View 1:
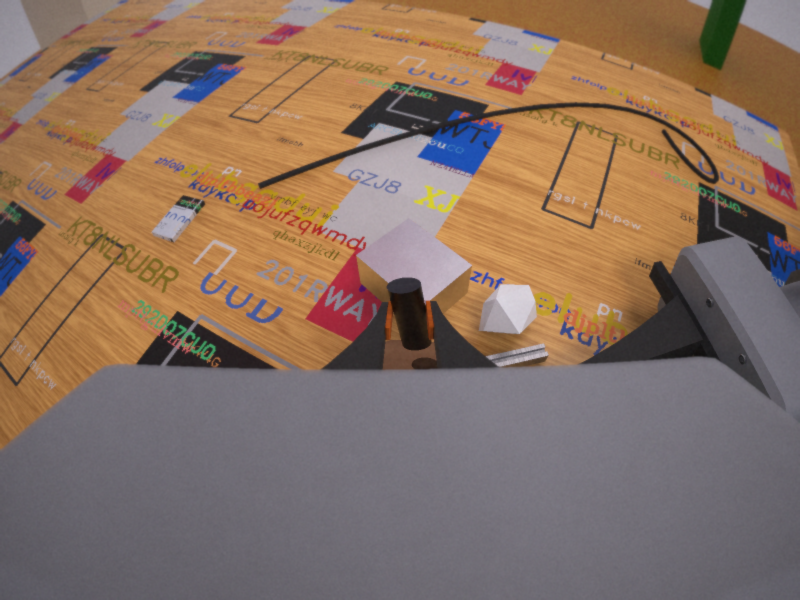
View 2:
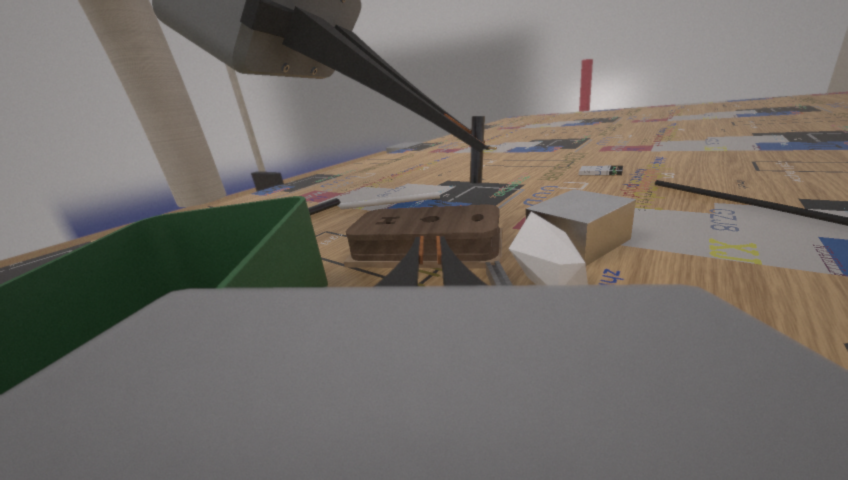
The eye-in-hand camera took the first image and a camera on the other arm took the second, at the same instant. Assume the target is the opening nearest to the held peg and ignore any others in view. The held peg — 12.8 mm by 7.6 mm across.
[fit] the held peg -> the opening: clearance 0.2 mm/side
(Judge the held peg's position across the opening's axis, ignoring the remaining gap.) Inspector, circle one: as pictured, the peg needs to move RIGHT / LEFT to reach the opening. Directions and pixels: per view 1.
Right
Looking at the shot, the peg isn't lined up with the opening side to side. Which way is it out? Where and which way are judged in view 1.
Left
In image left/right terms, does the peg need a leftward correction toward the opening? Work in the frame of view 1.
No
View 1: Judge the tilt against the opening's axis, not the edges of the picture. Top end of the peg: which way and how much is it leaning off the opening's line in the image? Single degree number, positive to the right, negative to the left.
-8°
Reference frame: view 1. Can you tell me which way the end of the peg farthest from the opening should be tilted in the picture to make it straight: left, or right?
Right
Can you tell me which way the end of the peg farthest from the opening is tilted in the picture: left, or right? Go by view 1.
Left
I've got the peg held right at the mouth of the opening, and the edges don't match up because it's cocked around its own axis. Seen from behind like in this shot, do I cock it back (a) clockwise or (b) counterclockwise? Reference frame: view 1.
a
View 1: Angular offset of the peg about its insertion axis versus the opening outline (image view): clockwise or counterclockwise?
counterclockwise
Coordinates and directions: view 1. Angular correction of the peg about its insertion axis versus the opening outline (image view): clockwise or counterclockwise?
clockwise
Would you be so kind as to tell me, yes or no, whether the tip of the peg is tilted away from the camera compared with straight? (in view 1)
No
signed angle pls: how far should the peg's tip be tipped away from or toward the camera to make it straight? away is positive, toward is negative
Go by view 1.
+5°
